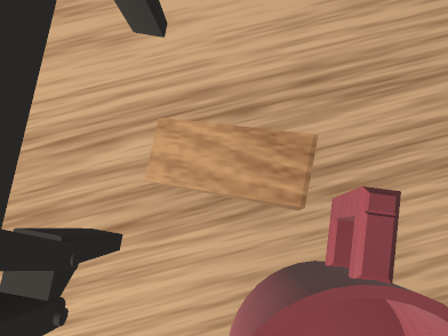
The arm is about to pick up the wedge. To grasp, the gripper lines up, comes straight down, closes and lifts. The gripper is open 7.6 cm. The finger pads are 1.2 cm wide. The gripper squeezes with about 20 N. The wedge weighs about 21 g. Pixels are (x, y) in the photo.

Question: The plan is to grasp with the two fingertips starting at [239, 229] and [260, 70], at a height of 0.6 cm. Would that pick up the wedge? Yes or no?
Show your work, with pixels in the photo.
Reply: Way in: clear.
The fingers overlap it by 1.5 cm from their tips.
Width at the pads: 3.0 cm
Once gripped, the pads press on it head-on.
Weight: about 21 g
Center of mass: [248, 165], 0.0 cm horizontally from the middle of where it's gripped
The pads can hold that.
Answer: Yes
